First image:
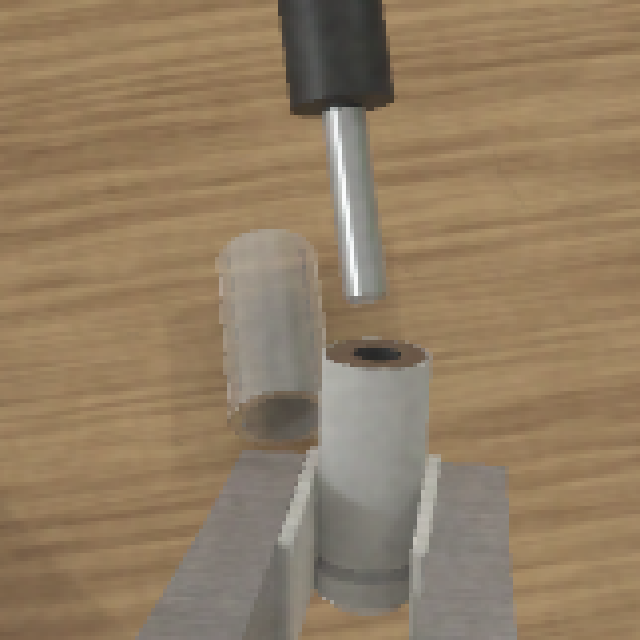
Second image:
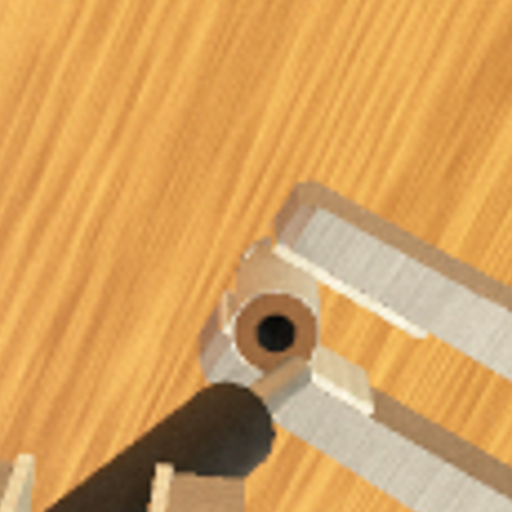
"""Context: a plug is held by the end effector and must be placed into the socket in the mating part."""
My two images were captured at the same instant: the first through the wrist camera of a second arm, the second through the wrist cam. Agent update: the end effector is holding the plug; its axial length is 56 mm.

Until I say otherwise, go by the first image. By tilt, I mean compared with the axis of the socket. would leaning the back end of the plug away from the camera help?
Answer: no
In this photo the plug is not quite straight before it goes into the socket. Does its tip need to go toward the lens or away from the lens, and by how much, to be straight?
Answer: Away from the lens, 19°
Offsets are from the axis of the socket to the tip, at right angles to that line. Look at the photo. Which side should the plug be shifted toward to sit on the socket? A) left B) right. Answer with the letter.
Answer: B
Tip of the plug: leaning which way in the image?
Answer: Right
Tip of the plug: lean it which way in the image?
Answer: Left
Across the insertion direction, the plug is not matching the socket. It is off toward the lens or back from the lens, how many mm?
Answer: Toward the lens, 3.1 mm.
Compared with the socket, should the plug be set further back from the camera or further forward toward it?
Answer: Further back
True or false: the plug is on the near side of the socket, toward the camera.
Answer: True
